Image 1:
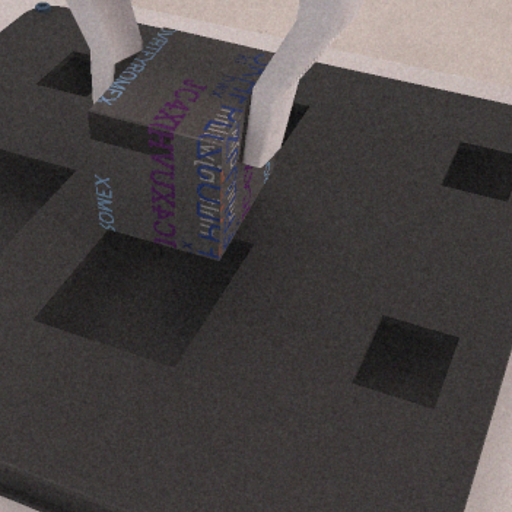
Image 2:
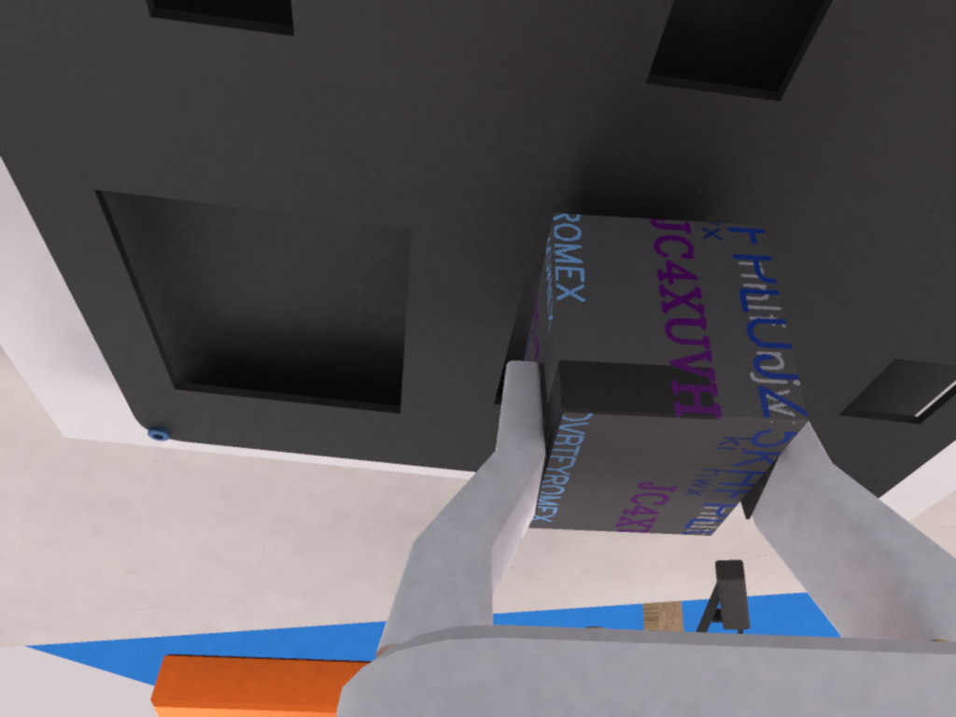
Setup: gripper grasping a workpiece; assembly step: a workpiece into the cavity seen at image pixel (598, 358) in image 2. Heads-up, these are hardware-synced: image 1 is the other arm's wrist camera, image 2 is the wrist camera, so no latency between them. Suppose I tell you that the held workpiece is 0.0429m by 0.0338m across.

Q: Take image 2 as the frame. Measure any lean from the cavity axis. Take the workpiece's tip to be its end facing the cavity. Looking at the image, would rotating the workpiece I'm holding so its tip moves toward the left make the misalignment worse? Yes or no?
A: Yes
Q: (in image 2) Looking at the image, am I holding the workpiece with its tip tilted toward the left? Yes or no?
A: Yes
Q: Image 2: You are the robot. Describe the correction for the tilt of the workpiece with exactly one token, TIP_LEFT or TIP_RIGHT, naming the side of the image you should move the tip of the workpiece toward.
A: TIP_RIGHT
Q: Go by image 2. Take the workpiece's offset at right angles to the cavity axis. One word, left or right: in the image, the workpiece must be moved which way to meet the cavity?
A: left
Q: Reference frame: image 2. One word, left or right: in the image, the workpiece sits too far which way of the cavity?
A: right
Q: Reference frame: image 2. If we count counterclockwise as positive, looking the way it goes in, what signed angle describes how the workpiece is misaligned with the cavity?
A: 3°
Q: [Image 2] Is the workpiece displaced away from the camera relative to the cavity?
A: No
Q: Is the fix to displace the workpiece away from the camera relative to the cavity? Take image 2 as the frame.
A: Yes
